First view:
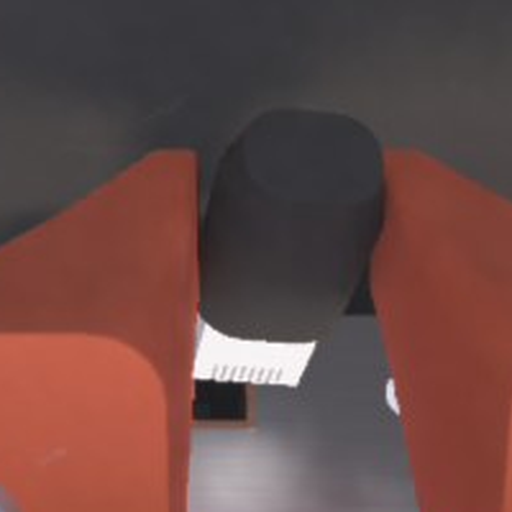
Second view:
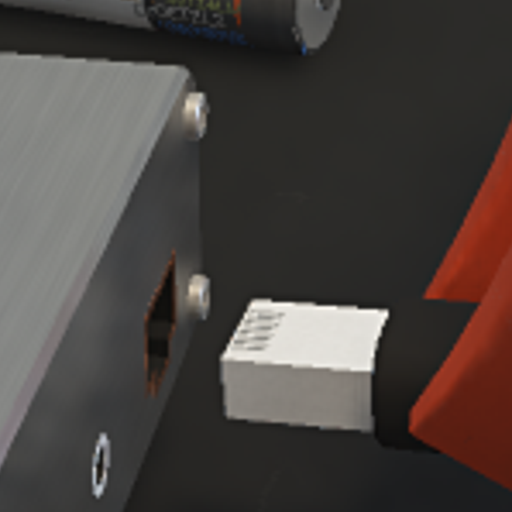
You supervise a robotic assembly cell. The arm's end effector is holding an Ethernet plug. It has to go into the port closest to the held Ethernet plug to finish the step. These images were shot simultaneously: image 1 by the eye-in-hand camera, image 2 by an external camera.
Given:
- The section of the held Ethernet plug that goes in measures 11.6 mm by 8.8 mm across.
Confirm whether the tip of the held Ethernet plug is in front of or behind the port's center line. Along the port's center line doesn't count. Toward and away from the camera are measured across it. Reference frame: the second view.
in front

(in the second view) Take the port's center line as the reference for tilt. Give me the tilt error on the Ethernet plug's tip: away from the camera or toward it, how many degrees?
Away from the camera, 5°
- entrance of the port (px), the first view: (193, 390)
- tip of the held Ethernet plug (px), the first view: (243, 354)
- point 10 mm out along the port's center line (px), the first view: (197, 347)
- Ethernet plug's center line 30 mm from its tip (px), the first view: (295, 208)
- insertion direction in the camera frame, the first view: [-0.07, 0.68, 0.73]
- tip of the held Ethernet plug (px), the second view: (238, 357)
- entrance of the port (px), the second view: (160, 323)
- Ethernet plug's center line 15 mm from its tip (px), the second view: (388, 371)
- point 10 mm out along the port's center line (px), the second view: (258, 332)
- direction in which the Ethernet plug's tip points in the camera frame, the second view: [-0.94, -0.06, 0.33]
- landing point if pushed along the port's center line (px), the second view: (149, 348)
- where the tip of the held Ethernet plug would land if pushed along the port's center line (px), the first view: (237, 392)

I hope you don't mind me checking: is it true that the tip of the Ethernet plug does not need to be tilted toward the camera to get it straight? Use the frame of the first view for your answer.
No

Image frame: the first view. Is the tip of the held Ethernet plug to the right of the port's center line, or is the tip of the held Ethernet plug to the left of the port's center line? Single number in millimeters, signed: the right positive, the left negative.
5

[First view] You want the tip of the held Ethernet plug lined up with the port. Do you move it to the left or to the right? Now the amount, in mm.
left, 5 mm
